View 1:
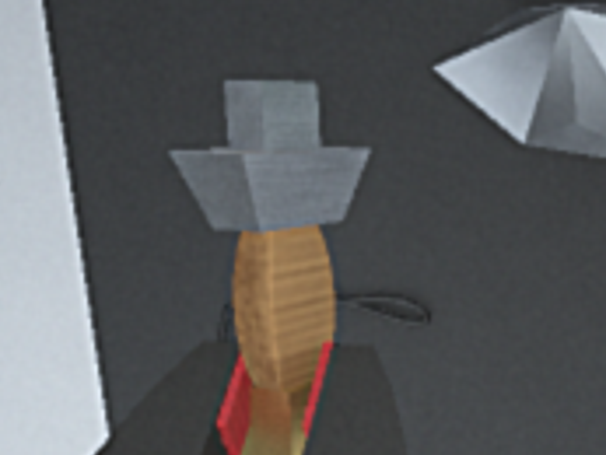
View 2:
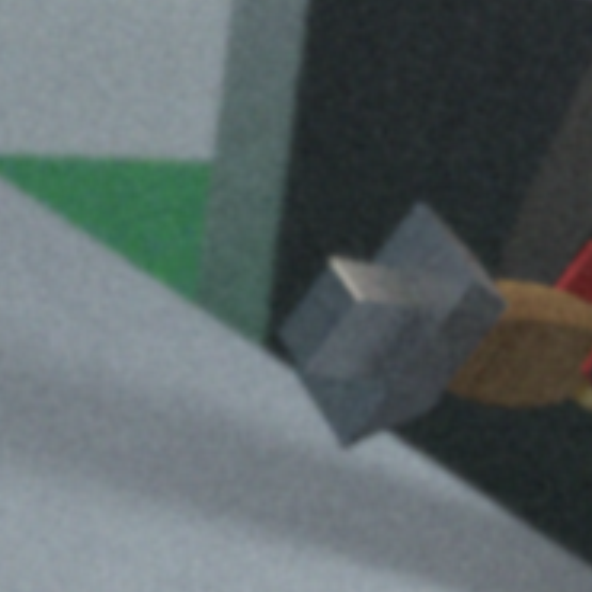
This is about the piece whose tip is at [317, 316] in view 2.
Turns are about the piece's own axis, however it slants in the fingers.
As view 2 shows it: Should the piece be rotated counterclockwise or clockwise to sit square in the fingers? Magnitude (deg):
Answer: 27 degrees counterclockwise

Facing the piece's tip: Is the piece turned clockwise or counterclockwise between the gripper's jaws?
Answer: Clockwise

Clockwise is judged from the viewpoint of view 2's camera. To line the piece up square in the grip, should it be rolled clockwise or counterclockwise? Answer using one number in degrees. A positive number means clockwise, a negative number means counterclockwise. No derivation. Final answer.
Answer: -27

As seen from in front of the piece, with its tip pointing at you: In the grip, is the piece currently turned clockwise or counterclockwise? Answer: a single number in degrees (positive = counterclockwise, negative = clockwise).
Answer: -27

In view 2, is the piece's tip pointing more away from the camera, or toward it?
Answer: Toward
